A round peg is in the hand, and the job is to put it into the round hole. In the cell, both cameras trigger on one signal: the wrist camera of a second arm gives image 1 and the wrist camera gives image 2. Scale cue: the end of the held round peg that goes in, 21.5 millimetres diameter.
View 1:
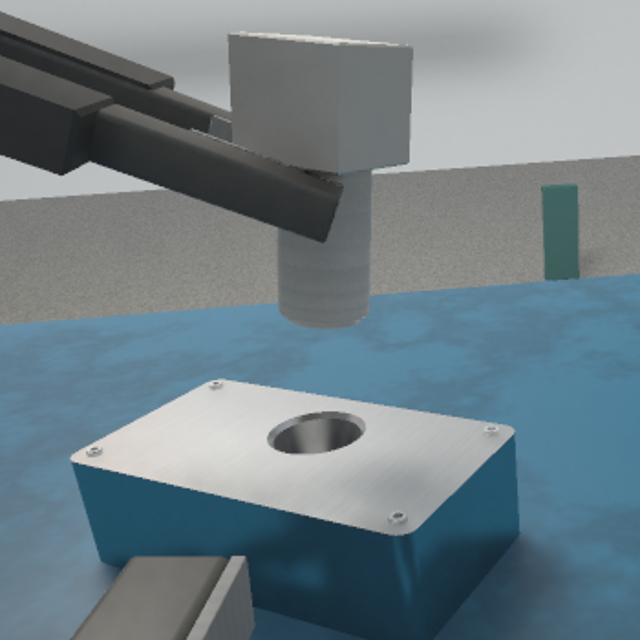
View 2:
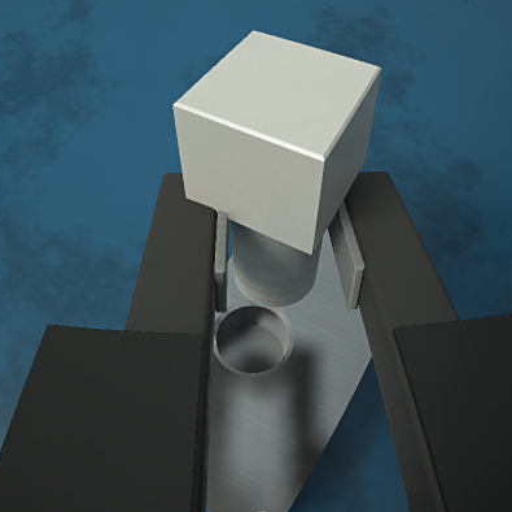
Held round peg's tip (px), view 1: [324, 317]
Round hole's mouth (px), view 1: [316, 432]
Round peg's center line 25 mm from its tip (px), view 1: [324, 213]
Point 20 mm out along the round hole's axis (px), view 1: [305, 360]
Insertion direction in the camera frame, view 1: [0.05, 0.89, 0.44]
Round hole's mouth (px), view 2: [252, 337]
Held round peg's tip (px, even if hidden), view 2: [274, 275]
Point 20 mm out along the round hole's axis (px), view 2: [254, 315]
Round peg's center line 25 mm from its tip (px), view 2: [277, 216]
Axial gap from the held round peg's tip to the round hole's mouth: 32.6 mm
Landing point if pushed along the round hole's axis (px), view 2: [268, 316]
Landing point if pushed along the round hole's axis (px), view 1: [341, 438]
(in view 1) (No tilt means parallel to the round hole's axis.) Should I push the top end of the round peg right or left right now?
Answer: Left
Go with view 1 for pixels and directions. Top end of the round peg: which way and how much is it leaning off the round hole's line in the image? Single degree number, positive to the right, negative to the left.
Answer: 8°
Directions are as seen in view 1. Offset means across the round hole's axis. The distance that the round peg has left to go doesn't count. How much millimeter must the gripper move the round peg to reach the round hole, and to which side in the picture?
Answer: 6.0 mm to the left
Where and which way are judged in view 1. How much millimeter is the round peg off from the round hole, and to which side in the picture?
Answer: 6.0 mm to the right
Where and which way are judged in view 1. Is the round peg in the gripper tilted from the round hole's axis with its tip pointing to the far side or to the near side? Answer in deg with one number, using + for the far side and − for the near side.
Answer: 0
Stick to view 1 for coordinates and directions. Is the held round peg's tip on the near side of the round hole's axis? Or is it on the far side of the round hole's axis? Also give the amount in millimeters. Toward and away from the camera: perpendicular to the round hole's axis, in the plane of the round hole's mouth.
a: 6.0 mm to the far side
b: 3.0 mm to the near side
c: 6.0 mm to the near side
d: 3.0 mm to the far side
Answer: c
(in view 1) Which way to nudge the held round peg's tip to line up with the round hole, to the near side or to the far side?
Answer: Far side
